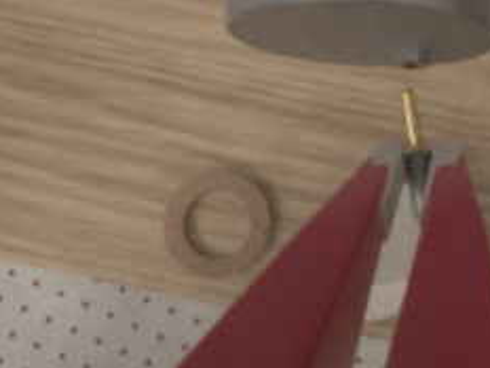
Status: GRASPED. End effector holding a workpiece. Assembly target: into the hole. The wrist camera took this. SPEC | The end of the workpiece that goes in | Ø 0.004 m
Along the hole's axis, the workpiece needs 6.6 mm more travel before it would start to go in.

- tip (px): (407, 89)
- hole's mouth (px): (411, 66)
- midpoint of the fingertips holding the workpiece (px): (421, 156)
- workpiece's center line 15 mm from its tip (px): (415, 142)
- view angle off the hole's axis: 78°
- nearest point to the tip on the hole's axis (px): (411, 89)
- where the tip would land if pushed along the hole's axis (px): (407, 66)
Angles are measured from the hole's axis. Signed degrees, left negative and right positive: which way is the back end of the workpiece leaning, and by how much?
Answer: +10°
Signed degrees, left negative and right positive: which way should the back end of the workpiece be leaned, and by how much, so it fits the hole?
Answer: -10°
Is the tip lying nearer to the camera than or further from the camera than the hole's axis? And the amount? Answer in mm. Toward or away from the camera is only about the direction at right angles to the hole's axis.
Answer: Unclear from this view: probably between 6.0 mm nearer and 6.0 mm further. A closer look or another angle would help.
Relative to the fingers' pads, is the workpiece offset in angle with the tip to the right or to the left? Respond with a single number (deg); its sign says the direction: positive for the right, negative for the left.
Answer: -7
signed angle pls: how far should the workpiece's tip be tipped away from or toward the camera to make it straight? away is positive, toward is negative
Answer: +15°
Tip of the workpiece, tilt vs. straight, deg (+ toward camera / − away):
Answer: 15°
